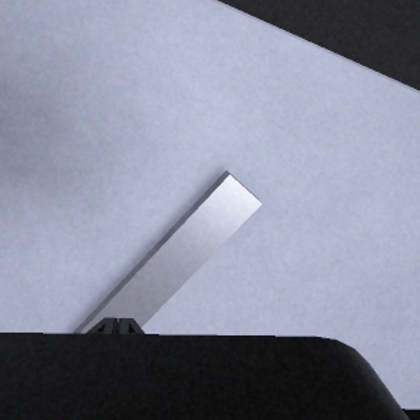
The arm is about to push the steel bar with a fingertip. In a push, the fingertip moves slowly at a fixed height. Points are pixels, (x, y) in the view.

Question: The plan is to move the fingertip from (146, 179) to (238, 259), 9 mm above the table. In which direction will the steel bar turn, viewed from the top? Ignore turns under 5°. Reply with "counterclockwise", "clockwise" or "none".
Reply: clockwise
